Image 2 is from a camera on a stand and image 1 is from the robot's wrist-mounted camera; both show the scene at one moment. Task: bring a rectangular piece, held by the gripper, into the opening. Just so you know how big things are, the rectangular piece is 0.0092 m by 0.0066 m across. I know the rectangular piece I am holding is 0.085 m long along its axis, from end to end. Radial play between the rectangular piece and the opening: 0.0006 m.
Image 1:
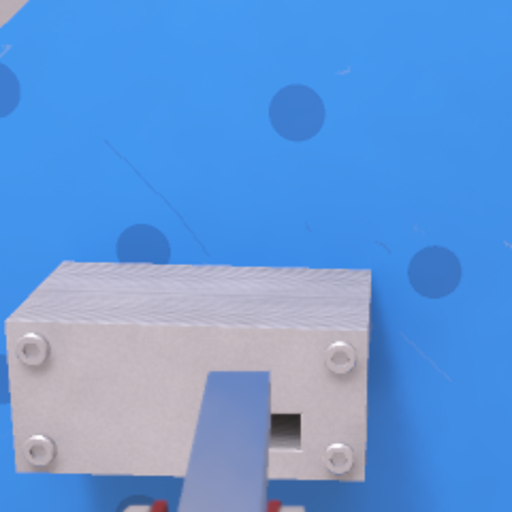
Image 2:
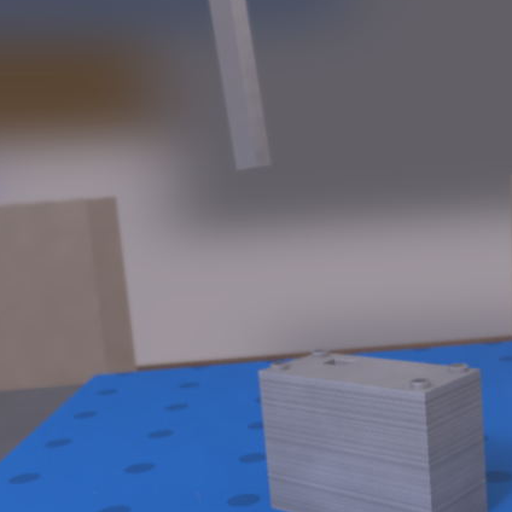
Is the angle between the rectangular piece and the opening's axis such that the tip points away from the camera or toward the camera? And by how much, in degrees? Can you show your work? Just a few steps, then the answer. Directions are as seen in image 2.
If it were straight, the rectangular piece would be seen about 91° from end-on
It's seen about 92° from end-on
Its back end leans 92 - 91 = 1° away from the camera, so its tip points toward the camera
So: toward, 1 degree
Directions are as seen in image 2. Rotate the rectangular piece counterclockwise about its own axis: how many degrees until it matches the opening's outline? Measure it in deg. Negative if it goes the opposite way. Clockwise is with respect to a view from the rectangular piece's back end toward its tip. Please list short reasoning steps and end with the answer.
Across its tip, its midline runs from x=244, y=169 to x=264, y=166
Matched to the opening, that would run from x=244, y=169 to x=263, y=166
So it's rolled about 2° counterclockwise
So: -2
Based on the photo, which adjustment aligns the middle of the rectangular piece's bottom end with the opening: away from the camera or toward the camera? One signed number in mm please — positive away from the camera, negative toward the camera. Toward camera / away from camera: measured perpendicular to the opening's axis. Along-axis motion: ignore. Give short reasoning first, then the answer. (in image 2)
Image 2: tip at x=254, y=167, opening at x=338, y=362
Image 1: tip at x=239, y=392, opening at x=275, y=431
Let g be the gap along the axis, d the offset away from image 2's camera, and s the offset to the right in image 2
s ≈ -23.2 mm
In image 2 it looks 64.9 mm out along the axis: 0.98 g + 0.22 d + 0.01 s = 64.9
In image 1 it looks -6.6 mm across the axis (right is positive): 0.83 d - 0.56 s = -6.6
Solving: g = 71.8 mm, d = -23.6 mm
So: +23.6
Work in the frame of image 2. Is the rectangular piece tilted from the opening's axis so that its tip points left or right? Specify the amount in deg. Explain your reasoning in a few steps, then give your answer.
Tip at x=254, y=167
30 mm back along its center line: x=238, y=73
If it were straight, that would be at x=245, y=72
The difference has a component of 6.5 px left
At about 3.17 px/mm, that's 6.5 / 3.17 = 2.1 mm
Its back end leans asin(2.1 / 30) = 4° that way, so its tip points right
So: right, 4 degrees
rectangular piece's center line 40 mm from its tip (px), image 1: x=227, y=486
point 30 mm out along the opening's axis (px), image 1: x=263, y=487
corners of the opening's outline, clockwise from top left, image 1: x=250, y=413, x=301, y=414, x=300, y=450, x=250, y=449
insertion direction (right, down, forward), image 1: [0.00, -0.36, 0.93]
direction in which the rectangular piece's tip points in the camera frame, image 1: [-0.06, -0.33, 0.94]
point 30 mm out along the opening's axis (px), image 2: x=331, y=281
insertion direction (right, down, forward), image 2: [0.07, 0.98, 0.17]
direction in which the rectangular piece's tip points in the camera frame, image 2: [0.14, 0.98, 0.16]
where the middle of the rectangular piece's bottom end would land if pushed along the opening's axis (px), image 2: x=273, y=383
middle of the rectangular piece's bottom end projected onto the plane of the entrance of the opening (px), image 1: x=276, y=277
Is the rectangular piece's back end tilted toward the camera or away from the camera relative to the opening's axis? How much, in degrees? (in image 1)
toward, 3 degrees
